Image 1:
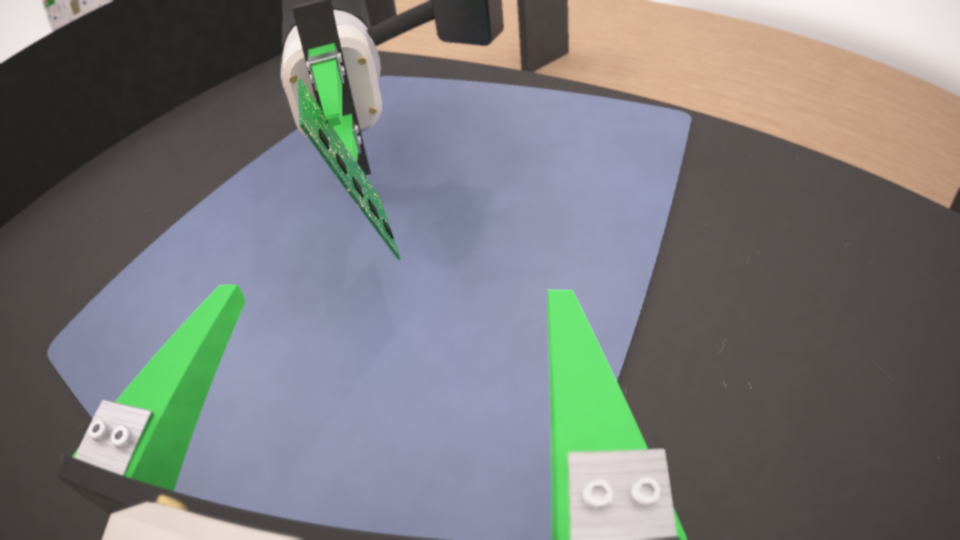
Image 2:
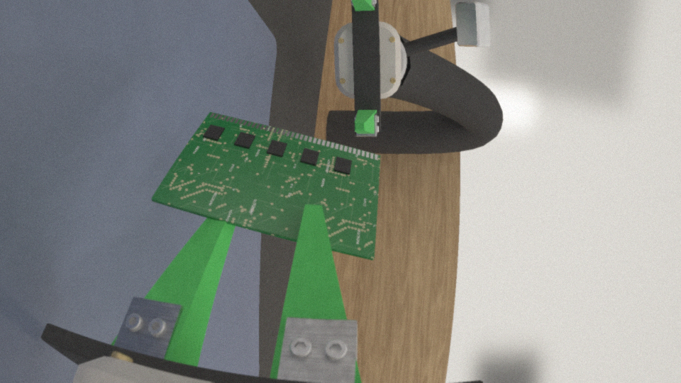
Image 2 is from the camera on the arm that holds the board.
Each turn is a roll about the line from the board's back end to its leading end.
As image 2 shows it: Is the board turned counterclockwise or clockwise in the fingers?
Clockwise
